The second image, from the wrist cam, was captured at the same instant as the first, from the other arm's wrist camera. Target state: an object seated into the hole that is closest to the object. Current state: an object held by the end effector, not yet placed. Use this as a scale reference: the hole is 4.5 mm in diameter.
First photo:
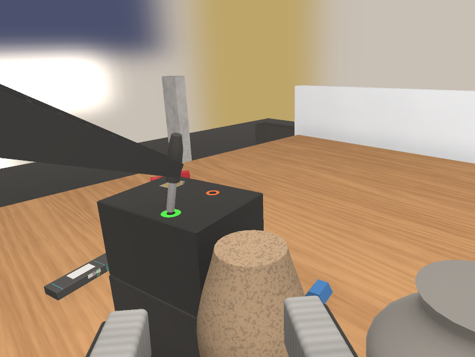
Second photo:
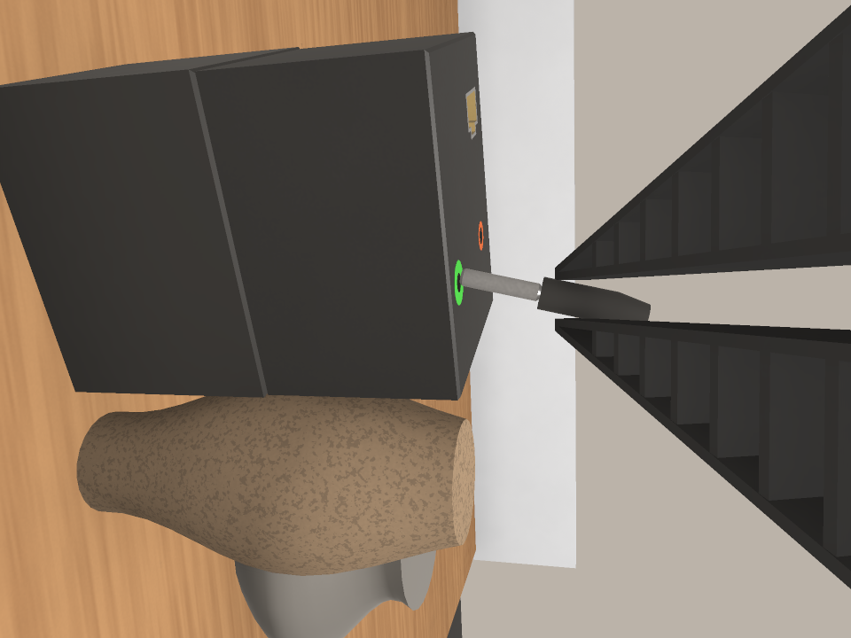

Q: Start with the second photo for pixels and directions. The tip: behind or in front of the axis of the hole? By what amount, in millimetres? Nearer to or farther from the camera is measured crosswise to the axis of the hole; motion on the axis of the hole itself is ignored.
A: Behind, 0.3 mm

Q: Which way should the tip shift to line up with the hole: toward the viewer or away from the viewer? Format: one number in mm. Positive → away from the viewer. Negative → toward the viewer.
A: -0.3

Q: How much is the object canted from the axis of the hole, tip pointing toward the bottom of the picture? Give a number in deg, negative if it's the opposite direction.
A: -12.4

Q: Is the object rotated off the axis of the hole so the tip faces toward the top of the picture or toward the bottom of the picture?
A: Up

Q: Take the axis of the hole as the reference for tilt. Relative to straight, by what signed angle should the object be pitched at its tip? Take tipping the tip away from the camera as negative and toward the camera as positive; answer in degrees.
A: -5.4°

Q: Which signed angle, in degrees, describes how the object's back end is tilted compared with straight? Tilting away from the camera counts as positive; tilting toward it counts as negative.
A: +5.4°

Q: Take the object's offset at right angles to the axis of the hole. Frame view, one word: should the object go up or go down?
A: down

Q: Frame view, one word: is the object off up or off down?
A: up
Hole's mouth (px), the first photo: (170, 213)
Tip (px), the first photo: (170, 211)
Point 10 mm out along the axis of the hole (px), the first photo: (168, 194)
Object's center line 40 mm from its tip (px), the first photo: (176, 137)
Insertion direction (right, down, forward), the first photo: [0.04, 0.95, 0.31]
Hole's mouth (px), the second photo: (458, 282)
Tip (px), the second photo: (461, 276)
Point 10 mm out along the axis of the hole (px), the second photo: (503, 282)
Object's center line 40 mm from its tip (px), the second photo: (641, 313)
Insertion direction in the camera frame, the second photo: [-0.97, 0.00, 0.24]
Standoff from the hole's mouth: 0.5 mm
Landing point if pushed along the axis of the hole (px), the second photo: (459, 276)
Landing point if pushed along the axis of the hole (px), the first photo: (170, 212)
